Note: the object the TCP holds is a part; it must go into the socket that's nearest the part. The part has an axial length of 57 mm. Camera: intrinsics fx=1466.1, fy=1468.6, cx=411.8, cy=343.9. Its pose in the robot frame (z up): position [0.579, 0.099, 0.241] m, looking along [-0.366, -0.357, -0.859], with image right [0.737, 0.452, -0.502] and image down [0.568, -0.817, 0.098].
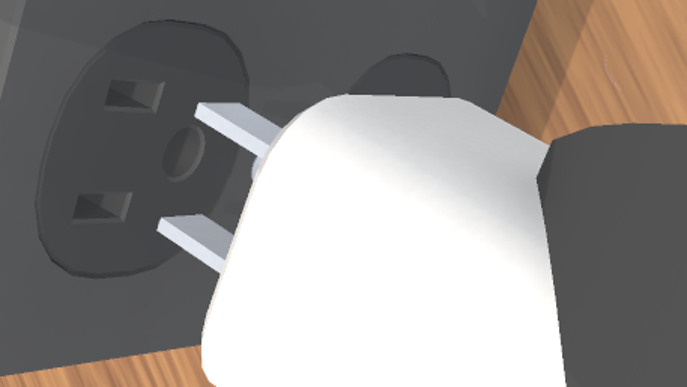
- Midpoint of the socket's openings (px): (149, 153)
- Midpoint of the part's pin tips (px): (228, 164)
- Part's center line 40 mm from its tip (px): (528, 353)
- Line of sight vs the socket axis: 53 deg
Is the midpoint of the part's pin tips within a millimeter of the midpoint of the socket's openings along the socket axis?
No
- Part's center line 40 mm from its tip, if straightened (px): (547, 326)
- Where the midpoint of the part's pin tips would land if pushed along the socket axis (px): (154, 126)
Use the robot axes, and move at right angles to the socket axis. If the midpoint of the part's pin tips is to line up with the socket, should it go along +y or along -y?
-y
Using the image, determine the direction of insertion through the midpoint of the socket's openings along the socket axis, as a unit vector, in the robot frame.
[-0.99, -0.16, 0.00]
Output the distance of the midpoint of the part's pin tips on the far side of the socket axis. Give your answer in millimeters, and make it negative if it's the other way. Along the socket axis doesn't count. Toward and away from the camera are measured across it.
-1.4
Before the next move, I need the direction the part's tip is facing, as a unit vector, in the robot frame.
[-1.00, -0.09, -0.04]
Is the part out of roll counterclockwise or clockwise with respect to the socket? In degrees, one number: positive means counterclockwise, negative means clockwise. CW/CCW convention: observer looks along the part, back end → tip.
3
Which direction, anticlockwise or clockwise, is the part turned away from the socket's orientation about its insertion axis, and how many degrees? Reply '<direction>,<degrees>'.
anticlockwise,3
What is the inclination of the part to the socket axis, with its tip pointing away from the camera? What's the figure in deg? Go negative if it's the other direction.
1
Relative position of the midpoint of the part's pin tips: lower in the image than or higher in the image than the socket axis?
Higher
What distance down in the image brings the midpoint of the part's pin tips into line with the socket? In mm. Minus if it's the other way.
2.8
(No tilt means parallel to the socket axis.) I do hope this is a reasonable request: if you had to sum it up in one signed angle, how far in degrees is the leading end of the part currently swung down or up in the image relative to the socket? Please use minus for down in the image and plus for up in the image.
+4°
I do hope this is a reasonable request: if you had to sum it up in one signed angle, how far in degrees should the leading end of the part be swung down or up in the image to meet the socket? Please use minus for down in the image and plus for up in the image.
-4°
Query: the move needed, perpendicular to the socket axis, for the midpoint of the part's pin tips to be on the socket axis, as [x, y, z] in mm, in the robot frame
[0.5, -3.0, -0.5]
